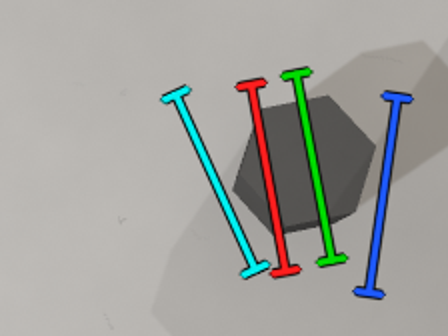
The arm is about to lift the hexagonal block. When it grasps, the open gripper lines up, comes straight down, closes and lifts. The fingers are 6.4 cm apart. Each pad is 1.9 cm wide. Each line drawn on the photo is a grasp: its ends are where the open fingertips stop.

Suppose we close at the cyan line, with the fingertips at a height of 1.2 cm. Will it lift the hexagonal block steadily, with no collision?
No.
